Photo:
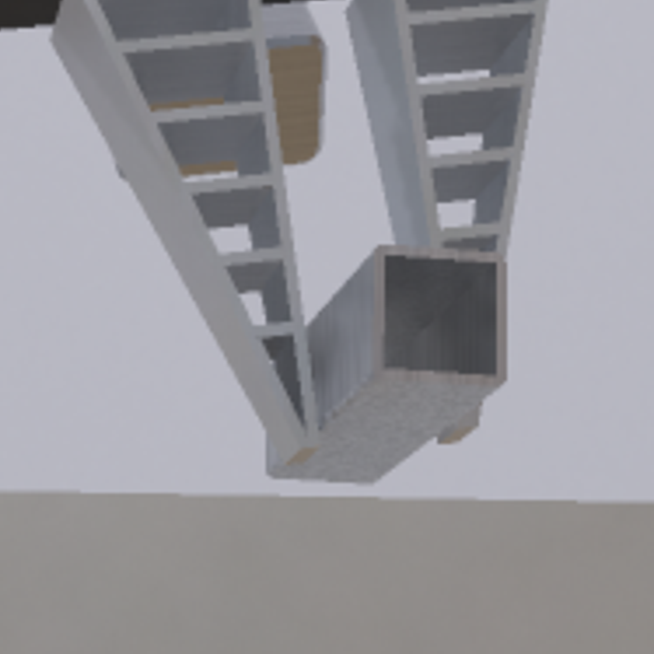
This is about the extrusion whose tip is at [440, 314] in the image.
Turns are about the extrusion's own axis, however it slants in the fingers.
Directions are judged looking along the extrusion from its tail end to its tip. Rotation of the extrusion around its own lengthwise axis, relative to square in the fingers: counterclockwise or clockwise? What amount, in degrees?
11° counterclockwise
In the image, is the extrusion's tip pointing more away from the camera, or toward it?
toward
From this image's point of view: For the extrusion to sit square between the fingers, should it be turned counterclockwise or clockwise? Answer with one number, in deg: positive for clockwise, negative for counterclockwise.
-11
